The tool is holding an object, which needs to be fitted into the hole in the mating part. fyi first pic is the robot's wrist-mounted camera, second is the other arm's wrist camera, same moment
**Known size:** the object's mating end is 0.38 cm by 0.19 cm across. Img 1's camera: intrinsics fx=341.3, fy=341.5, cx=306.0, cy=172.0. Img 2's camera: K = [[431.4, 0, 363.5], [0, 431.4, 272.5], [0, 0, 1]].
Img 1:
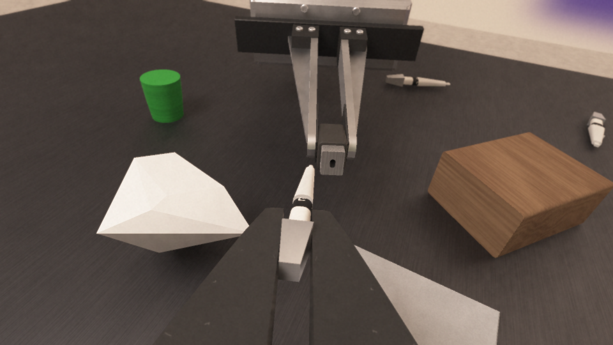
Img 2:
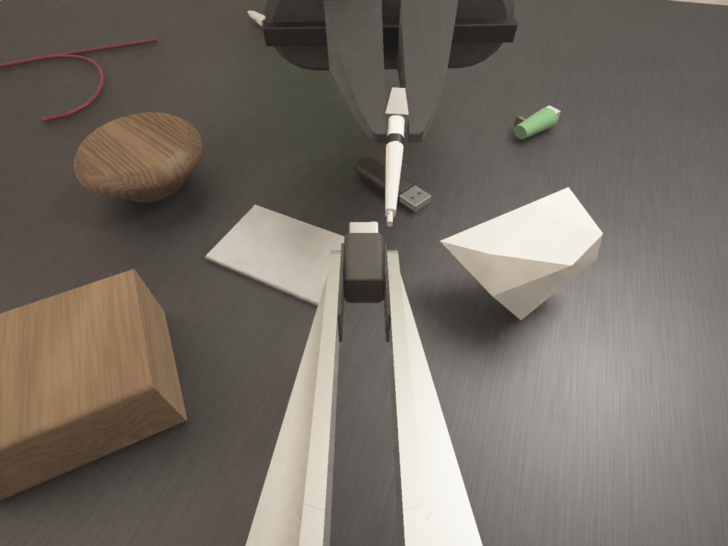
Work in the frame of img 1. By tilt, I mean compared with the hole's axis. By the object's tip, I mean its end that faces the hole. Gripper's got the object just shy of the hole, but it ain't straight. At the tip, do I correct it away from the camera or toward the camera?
Toward
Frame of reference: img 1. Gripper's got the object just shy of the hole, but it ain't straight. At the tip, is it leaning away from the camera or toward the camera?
Away
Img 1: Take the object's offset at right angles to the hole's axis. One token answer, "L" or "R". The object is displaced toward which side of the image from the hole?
L
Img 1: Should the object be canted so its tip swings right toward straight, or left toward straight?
Left
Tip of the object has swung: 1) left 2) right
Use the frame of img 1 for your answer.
2
